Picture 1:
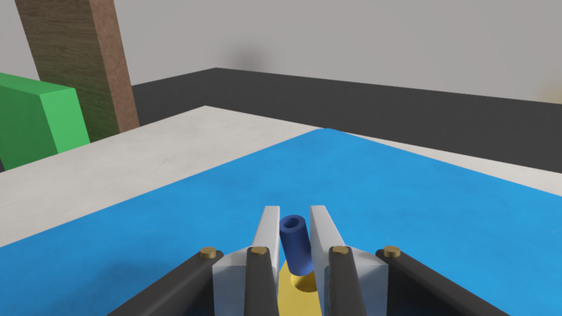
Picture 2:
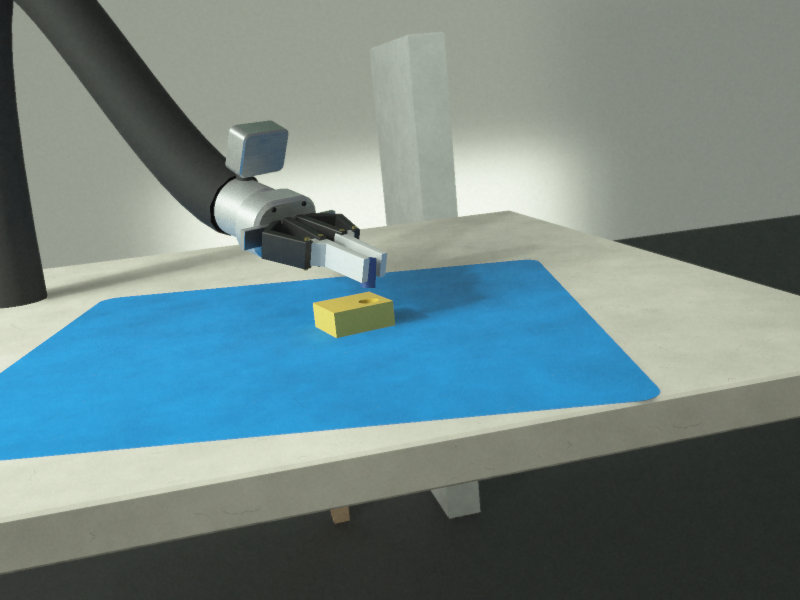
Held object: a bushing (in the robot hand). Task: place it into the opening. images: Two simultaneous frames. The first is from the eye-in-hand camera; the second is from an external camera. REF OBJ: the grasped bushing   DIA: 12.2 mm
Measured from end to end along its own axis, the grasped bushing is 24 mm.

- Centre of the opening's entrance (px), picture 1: (308, 278)
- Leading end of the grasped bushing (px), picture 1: (301, 266)
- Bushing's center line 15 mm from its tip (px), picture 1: (295, 240)
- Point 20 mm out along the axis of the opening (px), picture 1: (308, 245)
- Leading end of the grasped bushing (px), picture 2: (368, 287)
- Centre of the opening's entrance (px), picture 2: (368, 300)
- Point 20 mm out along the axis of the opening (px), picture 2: (366, 276)
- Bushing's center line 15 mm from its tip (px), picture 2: (368, 269)
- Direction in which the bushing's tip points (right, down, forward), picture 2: [-0.03, 1.00, 0.09]
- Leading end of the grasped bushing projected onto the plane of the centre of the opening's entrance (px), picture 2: (369, 299)
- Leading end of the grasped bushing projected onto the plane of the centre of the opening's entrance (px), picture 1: (301, 282)

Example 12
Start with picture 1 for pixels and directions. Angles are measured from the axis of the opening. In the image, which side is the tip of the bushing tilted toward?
Right

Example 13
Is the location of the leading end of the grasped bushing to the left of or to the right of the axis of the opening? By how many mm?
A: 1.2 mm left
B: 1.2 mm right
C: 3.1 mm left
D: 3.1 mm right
C

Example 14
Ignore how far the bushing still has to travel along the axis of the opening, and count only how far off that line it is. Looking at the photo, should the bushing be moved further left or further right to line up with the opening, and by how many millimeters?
Further right, 3.1 mm

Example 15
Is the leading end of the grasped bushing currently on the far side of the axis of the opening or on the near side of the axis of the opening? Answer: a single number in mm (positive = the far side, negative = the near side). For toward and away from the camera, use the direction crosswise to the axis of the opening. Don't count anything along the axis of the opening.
-2.7

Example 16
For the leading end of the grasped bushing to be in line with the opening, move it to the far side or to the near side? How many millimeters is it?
2.7 mm to the far side

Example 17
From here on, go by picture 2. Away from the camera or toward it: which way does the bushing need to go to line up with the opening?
toward

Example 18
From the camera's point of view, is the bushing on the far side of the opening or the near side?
The far side
